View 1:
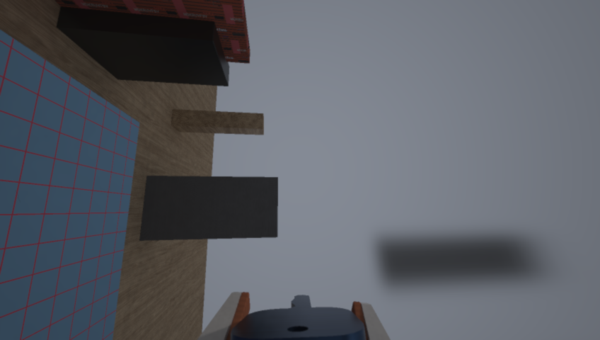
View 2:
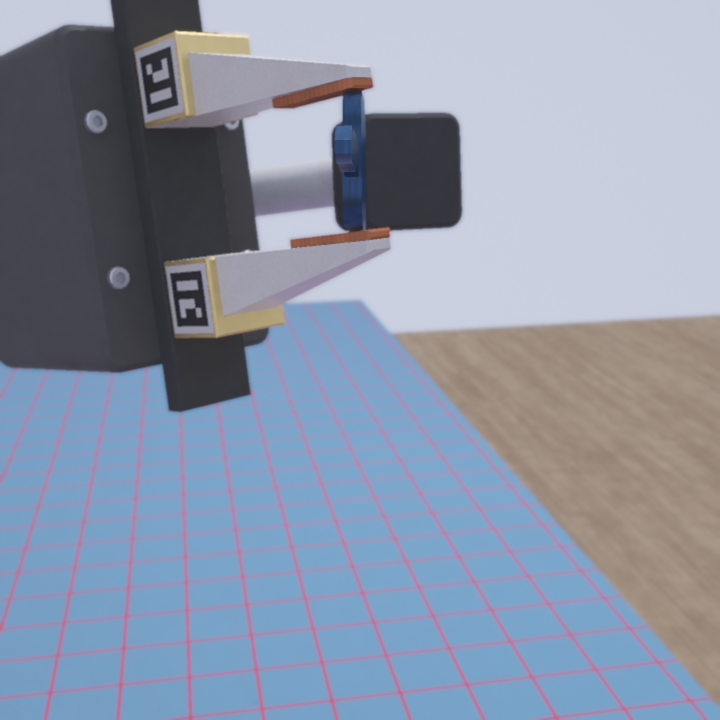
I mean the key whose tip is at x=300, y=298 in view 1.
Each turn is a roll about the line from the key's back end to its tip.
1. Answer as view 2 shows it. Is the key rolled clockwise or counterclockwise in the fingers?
Clockwise
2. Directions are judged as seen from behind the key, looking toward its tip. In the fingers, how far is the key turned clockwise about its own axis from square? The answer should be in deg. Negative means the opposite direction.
-6
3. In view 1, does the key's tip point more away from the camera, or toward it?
Away
